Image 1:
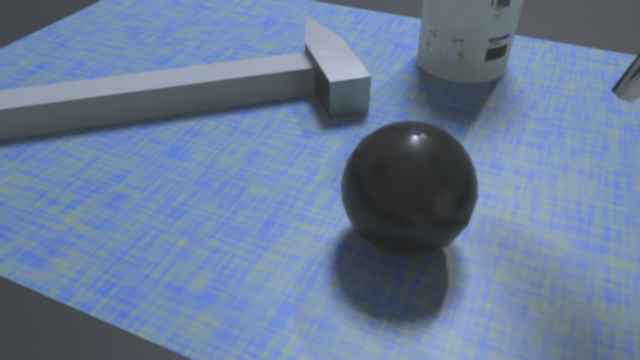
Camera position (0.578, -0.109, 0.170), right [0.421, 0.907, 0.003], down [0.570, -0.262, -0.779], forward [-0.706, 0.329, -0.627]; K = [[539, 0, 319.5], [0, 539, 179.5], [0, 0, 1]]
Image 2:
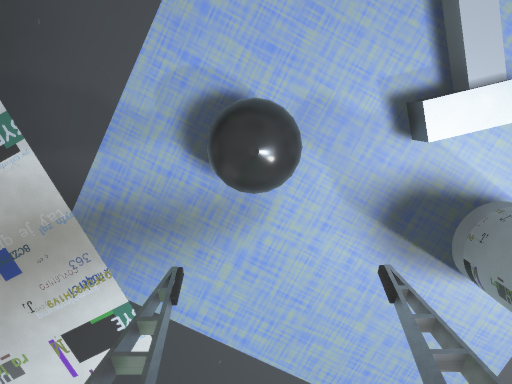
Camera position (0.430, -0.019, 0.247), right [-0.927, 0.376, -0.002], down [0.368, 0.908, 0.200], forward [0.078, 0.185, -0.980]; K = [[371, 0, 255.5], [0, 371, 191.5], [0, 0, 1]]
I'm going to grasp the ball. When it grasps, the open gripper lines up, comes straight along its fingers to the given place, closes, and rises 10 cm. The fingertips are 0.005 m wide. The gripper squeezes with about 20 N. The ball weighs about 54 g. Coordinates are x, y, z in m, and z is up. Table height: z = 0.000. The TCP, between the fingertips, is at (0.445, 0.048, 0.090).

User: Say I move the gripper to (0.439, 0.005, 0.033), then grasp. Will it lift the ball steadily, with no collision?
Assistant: Yes.
